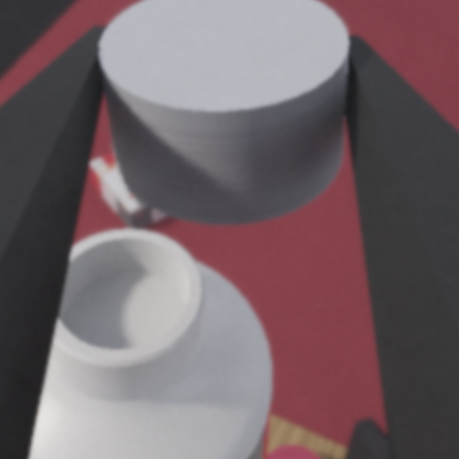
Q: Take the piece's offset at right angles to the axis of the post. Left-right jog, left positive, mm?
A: 19.3 mm

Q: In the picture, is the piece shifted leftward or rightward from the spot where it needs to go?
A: It's shifted rightward.

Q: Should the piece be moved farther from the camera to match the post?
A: Yes

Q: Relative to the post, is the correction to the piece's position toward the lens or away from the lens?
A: Away from the lens

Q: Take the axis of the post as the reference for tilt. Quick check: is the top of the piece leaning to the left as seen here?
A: Yes.

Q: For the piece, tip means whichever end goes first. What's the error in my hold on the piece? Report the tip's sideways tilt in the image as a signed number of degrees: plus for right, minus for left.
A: 3°
